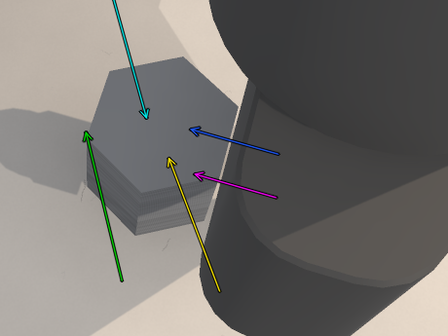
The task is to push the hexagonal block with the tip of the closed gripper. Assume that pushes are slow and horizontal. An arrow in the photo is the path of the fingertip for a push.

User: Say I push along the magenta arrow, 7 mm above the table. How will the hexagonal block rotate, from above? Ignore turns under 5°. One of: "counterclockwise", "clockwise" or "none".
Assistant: none

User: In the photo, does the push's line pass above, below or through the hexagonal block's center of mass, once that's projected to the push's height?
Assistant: Through it

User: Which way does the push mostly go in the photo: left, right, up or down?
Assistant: left

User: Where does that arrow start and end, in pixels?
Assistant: From (276, 197) to (195, 174)
